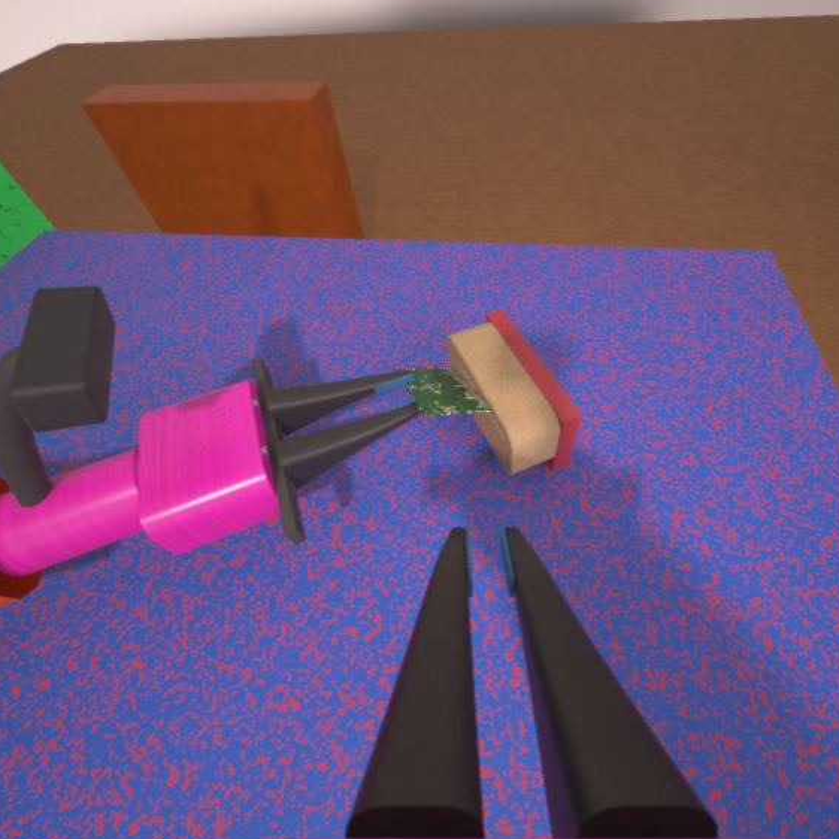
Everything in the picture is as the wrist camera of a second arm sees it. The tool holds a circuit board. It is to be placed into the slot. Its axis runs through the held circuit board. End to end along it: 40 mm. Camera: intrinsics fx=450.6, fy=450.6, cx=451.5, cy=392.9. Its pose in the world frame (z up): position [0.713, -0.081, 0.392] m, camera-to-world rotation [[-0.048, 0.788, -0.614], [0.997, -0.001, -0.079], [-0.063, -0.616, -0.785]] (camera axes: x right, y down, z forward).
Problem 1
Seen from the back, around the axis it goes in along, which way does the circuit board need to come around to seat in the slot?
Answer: Clockwise
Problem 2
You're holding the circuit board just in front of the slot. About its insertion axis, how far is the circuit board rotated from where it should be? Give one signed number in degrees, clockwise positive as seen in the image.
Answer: -23°
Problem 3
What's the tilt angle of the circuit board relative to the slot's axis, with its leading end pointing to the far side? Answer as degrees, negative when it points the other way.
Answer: +12
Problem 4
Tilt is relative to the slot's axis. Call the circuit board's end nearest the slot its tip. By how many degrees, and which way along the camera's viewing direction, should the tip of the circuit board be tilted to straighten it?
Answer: 12° toward the camera
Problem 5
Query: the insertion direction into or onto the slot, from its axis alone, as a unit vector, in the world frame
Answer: [-0.43, 0.90, 0.00]
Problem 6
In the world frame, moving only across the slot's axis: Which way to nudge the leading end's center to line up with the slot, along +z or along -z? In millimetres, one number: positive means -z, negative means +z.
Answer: +1
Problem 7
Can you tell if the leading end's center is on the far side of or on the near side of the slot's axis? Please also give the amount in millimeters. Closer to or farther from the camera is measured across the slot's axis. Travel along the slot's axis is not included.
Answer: Hard to tell from this view: probably between 4 mm to the near side and 13 mm to the far side. I'd look again from closer, or from another side.
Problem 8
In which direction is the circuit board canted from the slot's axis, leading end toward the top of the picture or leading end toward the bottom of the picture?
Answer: Down
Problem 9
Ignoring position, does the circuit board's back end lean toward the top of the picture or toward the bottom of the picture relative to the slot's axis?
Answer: Up
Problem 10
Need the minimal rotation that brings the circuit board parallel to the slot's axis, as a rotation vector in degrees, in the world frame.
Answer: [17, 8, 6]
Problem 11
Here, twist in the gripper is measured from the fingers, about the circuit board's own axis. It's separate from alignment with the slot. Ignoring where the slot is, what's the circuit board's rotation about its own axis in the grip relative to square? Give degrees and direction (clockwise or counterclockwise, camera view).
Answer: 22° counterclockwise
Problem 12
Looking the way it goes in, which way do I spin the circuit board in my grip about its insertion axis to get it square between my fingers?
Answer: Clockwise
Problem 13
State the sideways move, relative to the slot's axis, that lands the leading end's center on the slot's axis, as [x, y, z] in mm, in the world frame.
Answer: [9.0, 4.3, -0.8]
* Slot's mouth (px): (479, 397)
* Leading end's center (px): (468, 387)
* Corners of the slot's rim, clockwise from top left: (458, 361), (502, 436), (502, 438), (458, 363)
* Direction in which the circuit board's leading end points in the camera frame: [0.93, -0.05, 0.37]
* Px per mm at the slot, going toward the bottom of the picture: 1.6
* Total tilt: 20°
